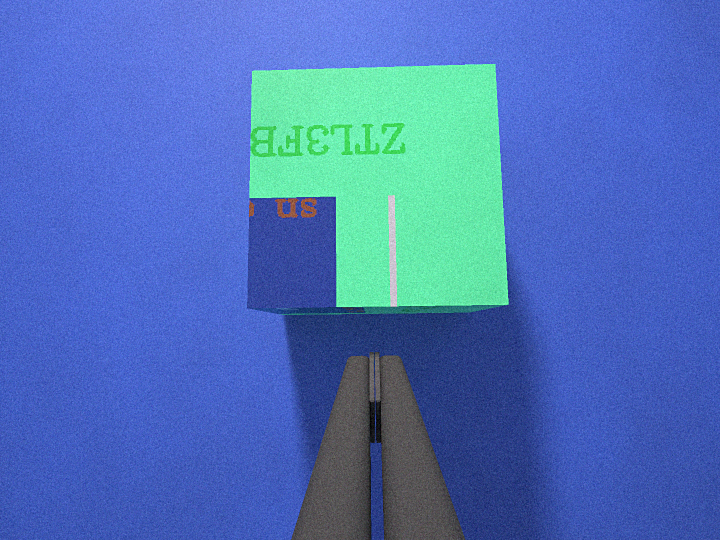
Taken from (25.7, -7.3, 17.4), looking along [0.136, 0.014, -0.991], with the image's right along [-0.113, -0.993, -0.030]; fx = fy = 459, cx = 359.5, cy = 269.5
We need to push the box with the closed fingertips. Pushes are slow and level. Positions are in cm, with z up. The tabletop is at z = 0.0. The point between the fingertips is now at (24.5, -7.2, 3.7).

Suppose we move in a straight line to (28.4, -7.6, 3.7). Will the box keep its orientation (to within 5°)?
Yes.
